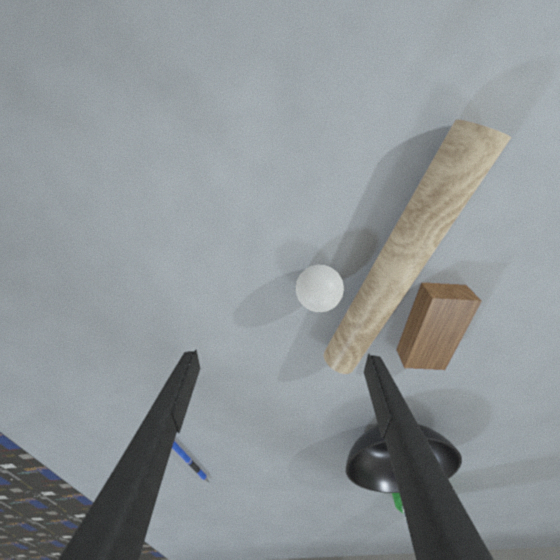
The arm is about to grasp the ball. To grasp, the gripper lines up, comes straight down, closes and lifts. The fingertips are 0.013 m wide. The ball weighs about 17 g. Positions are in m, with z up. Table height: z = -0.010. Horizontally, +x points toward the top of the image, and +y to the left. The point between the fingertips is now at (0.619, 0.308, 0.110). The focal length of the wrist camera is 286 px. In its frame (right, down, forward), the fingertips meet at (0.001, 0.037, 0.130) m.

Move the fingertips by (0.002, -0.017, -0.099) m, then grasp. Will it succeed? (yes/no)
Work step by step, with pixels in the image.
Open fingertips: (255, 255) and (357, 257)
Their height above the table: 0.021 m
Way in: clear.
Between the pads: nothing. They close 0.005 m to the side of it.
Answer: no

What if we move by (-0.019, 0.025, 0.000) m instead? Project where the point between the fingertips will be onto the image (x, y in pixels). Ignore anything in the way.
(232, 387)

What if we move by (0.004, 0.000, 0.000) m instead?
(281, 355)

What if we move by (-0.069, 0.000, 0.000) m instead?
(281, 442)

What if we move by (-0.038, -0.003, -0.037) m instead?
(286, 357)
